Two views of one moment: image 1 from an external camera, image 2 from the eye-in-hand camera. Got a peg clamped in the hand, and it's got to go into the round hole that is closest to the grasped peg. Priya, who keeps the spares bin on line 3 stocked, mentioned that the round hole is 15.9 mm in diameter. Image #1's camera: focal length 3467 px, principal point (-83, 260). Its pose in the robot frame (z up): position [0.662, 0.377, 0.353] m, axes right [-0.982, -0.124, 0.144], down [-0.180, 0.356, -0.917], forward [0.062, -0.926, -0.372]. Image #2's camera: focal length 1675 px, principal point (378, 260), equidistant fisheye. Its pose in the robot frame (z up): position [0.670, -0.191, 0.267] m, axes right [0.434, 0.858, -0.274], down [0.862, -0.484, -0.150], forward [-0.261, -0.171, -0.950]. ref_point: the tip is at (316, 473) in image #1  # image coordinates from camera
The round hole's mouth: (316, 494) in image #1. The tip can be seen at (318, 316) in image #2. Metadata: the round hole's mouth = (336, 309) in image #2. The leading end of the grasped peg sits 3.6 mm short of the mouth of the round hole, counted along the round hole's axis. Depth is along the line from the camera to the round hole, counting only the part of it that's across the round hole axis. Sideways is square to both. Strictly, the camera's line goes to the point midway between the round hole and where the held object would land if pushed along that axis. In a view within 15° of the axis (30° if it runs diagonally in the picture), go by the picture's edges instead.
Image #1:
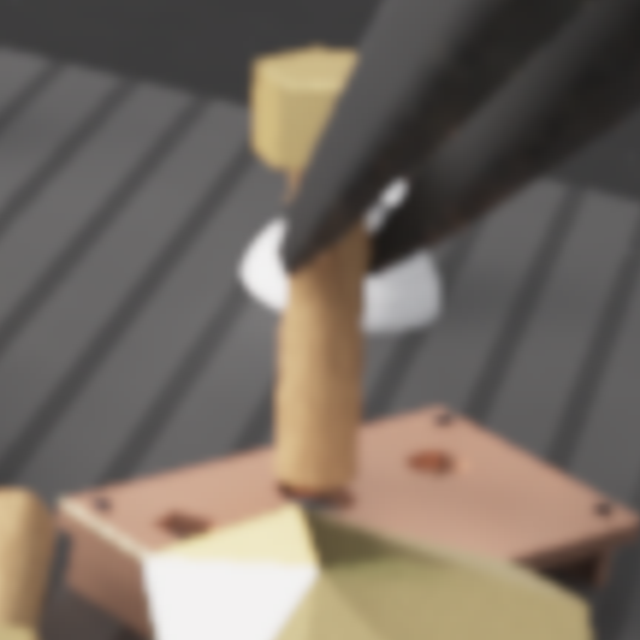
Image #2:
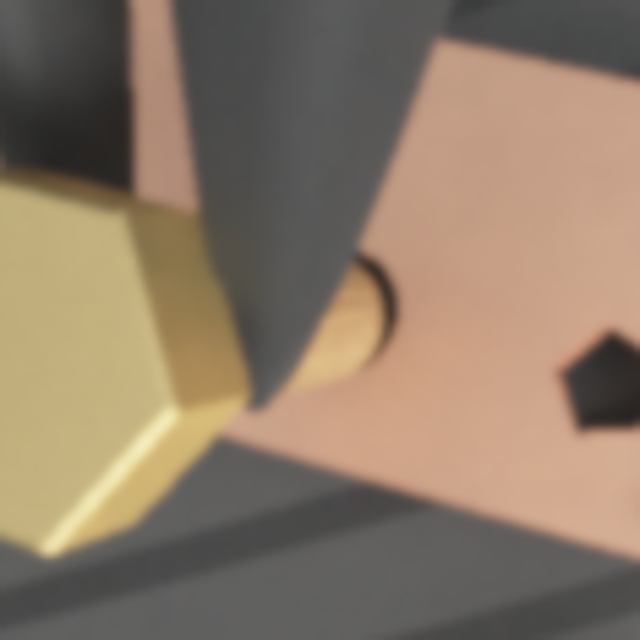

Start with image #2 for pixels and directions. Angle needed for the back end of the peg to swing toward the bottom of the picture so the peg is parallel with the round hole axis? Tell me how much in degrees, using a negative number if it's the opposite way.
-8

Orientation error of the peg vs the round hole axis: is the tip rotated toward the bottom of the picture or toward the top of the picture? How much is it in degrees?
Up, 8 degrees

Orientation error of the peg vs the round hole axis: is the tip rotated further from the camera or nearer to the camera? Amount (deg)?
Further, 4 degrees

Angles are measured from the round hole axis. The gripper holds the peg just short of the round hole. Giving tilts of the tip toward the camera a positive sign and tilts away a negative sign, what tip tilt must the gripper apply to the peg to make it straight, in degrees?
+4°

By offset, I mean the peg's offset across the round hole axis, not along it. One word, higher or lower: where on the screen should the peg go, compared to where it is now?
higher

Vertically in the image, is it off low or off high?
Low
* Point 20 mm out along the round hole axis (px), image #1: (336, 400)
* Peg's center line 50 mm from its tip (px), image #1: (329, 223)
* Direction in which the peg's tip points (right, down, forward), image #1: [-0.01, 0.96, 0.29]
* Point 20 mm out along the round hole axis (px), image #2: (281, 287)
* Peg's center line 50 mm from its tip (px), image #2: (151, 338)
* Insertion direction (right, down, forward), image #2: [0.27, 0.15, 0.95]
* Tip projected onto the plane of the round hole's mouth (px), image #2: (327, 320)
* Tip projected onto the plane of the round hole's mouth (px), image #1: (313, 490)

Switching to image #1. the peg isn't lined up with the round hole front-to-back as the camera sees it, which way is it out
back, away from the camera

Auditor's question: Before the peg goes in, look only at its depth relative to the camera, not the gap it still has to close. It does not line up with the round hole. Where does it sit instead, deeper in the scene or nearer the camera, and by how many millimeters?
Deeper in the scene, 1.4 mm
